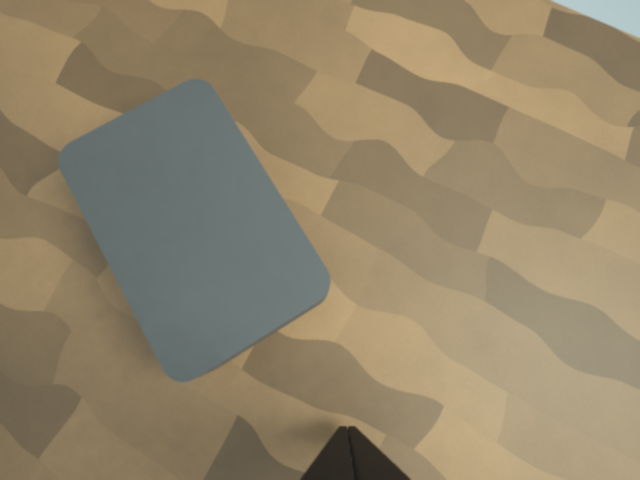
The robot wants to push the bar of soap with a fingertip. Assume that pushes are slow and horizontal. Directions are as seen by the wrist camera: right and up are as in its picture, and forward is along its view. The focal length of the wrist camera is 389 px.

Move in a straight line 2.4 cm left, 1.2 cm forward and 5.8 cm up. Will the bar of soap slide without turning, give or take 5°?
No.
